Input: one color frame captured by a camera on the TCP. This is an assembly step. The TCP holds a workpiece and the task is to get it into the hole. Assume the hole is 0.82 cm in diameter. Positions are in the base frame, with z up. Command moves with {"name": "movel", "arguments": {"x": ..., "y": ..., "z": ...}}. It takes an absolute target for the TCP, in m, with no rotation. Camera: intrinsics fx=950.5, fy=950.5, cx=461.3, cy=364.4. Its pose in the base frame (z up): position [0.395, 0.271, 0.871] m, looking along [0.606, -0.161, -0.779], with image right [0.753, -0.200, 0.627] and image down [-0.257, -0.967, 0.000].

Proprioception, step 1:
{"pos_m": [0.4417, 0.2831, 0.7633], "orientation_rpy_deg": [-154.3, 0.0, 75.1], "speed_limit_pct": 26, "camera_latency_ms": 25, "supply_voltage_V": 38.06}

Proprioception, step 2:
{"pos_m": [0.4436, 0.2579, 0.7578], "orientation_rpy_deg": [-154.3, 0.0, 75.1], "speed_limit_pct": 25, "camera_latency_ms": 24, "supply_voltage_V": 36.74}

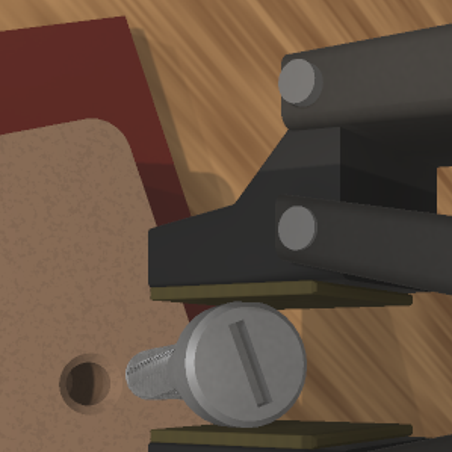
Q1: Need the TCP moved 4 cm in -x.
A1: {"name": "movel", "arguments": {"x": 0.4036, "y": 0.2579, "z": 0.7578}}

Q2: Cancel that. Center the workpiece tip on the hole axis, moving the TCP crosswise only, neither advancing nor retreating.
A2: {"name": "movel", "arguments": {"x": 0.4460, "y": 0.2551, "z": 0.7578}}
